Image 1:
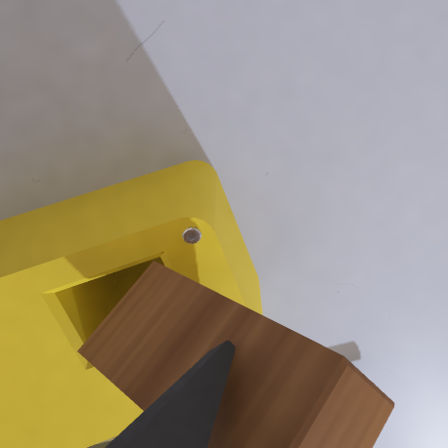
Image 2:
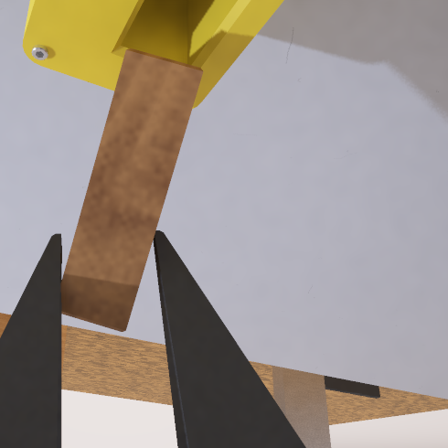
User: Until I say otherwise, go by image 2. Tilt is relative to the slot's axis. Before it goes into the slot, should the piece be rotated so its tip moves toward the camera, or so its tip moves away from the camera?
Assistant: It should be rotated so its tip moves away from the camera.

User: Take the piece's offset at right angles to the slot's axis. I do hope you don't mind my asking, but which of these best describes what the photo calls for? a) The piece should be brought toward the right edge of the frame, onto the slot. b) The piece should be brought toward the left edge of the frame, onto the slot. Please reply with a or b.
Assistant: a

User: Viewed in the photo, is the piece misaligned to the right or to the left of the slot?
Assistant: Left

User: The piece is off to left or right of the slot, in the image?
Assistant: Left

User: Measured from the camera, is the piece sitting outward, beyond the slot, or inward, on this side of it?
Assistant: Outward

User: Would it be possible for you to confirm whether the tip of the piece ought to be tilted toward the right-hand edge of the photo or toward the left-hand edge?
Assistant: It ought to be tilted toward the left-hand edge.
